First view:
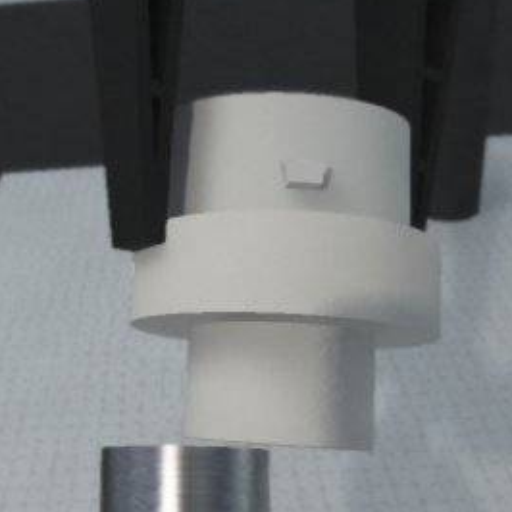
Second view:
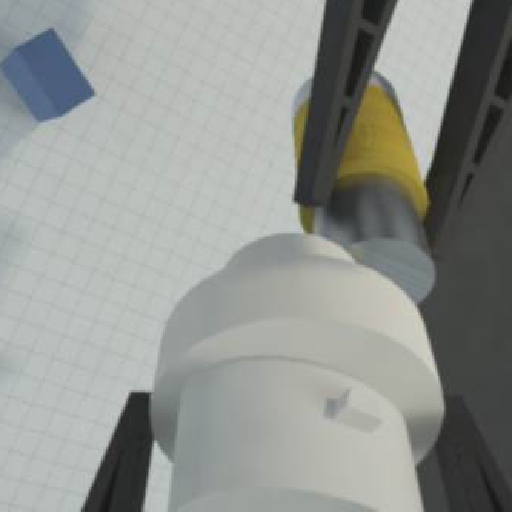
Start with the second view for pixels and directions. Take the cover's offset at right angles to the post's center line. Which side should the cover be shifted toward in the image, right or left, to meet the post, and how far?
Right, 18.4 mm
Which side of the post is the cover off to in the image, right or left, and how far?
Left, 18.4 mm
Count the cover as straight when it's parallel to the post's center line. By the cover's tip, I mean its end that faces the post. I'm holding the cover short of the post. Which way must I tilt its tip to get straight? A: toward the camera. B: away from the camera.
A
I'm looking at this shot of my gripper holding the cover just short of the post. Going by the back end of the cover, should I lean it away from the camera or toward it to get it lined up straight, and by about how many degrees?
Away from the camera, 5°
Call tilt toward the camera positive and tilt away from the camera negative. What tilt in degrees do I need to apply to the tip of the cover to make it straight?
+5°
